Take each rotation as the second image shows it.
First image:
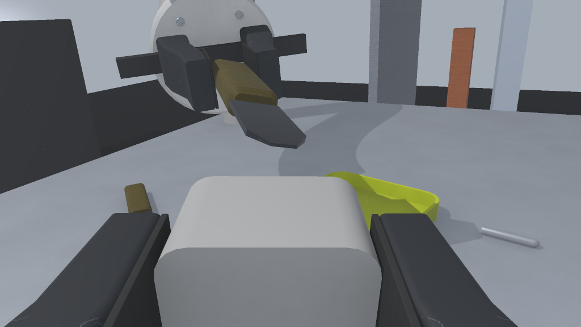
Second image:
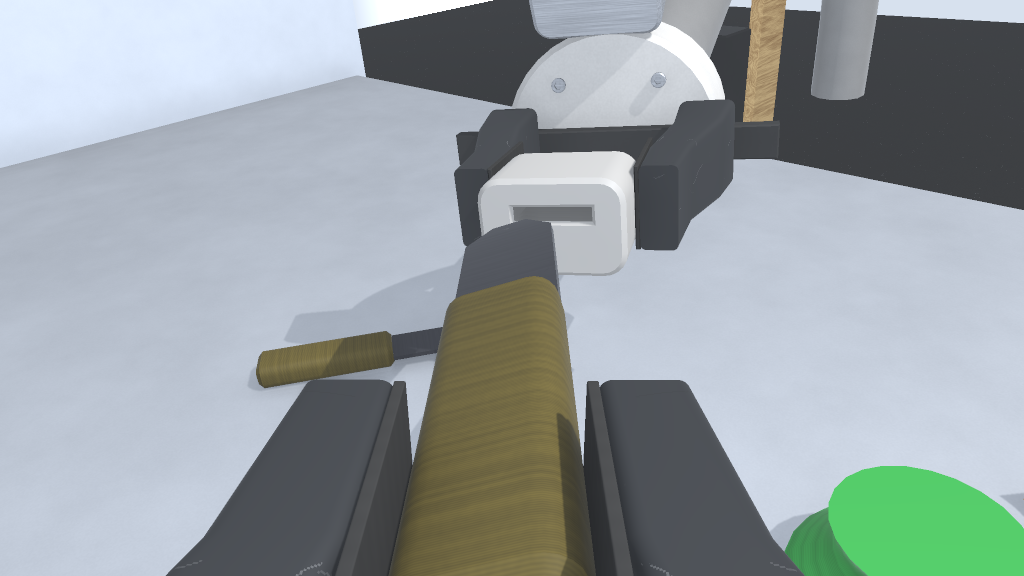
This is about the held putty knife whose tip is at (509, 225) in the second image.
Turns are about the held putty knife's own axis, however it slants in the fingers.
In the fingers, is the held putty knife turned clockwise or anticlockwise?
anticlockwise
